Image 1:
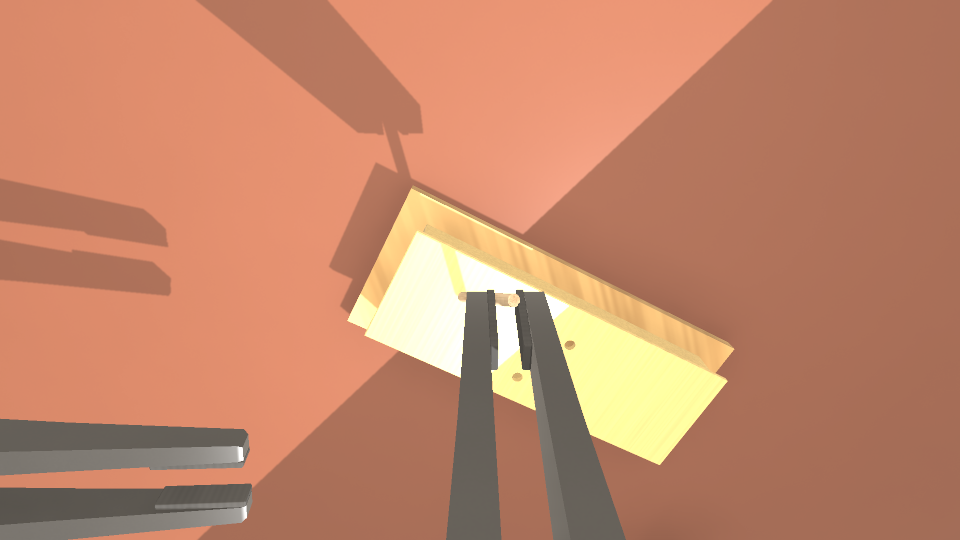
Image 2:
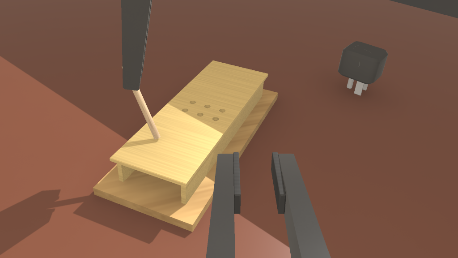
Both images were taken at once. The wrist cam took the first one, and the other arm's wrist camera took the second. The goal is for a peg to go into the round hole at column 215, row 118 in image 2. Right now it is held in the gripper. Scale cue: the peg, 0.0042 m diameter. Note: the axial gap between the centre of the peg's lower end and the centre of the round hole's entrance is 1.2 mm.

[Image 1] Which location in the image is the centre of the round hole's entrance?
(517, 377)

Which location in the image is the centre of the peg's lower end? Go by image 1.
(462, 297)

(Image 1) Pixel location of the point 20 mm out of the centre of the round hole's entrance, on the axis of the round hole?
(521, 405)

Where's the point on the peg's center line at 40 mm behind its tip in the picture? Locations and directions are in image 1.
(502, 299)

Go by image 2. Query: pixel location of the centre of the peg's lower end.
(157, 137)

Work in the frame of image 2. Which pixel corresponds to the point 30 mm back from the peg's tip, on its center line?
(137, 94)

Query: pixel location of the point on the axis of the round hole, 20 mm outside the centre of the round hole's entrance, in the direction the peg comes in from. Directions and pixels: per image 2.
(216, 94)

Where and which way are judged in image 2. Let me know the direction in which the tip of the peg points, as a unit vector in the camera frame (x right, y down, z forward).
[0.35, 0.89, 0.27]

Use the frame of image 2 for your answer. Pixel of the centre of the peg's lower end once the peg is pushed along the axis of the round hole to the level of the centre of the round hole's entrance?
(157, 139)

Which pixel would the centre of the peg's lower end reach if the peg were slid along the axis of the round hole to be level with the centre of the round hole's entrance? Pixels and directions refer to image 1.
(462, 295)

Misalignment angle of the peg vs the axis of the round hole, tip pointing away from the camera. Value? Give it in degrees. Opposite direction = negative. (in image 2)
-21.5

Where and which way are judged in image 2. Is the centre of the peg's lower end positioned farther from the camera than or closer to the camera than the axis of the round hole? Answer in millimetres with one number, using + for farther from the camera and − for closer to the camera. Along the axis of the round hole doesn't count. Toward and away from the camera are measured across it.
-22.8

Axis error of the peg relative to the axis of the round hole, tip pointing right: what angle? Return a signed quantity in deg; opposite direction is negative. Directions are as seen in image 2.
+21.9

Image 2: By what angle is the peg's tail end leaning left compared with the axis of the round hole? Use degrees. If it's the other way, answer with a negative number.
+21.9

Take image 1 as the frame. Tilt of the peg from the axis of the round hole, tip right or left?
Left

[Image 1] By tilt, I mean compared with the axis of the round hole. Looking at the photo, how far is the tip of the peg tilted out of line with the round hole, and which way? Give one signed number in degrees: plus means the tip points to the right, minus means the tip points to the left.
-21.4°
